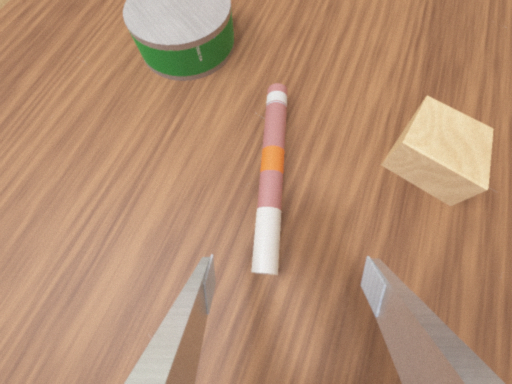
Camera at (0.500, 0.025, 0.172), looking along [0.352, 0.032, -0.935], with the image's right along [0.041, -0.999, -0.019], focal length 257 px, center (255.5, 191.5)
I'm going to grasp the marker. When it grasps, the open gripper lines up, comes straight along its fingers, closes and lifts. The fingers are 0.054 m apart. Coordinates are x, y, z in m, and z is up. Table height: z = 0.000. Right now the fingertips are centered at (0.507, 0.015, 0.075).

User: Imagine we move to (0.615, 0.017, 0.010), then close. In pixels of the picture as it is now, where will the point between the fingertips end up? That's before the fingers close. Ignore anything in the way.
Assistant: (276, 125)

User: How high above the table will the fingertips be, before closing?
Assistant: 0.010 m

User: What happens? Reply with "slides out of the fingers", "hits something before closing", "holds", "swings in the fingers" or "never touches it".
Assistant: holds

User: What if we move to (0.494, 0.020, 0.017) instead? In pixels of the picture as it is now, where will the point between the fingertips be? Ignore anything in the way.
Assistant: (268, 300)

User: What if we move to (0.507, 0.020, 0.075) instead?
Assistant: (275, 269)

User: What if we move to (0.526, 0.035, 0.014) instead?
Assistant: (245, 242)

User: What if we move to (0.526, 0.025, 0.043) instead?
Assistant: (261, 235)
